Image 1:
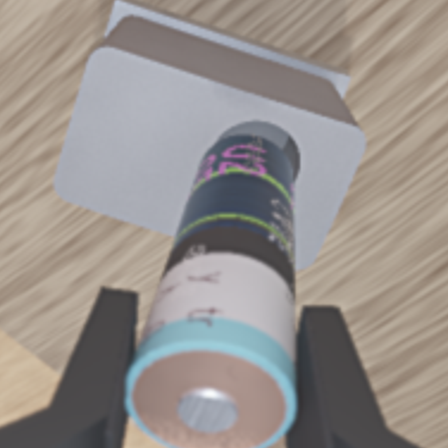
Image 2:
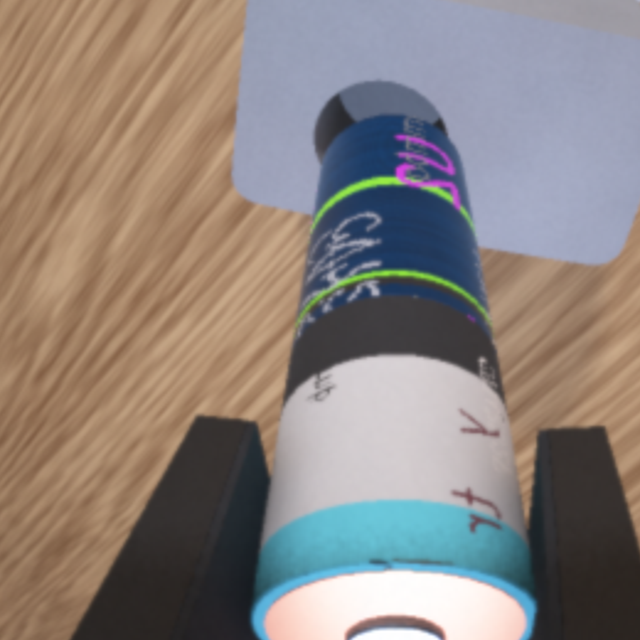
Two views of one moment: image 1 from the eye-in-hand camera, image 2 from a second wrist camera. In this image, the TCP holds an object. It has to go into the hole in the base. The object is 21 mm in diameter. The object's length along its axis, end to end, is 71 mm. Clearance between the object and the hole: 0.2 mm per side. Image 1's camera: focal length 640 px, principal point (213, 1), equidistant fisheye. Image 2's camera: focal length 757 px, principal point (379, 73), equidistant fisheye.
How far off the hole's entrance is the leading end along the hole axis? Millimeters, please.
10 mm

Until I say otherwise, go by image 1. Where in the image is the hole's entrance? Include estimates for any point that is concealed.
(254, 163)

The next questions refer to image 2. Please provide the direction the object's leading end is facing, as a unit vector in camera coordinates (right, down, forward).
[0.01, -0.36, 0.93]

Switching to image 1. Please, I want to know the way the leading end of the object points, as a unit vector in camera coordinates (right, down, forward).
[0.11, -0.15, 0.98]

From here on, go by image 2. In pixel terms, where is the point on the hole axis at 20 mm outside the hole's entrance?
(364, 210)

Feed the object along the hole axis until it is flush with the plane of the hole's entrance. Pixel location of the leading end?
(398, 146)

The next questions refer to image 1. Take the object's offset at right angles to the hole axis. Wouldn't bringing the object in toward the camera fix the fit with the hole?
No

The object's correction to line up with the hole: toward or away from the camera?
Away

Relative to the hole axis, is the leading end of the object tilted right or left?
Right

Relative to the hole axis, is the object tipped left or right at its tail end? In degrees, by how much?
5.6° left

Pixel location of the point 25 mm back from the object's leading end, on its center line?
(236, 234)

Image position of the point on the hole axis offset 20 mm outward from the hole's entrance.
(259, 202)

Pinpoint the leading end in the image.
(245, 178)

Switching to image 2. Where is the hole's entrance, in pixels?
(380, 143)

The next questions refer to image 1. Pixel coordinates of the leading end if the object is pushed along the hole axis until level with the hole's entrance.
(243, 160)

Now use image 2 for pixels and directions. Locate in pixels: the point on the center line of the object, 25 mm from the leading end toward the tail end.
(393, 281)

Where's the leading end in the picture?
(392, 178)
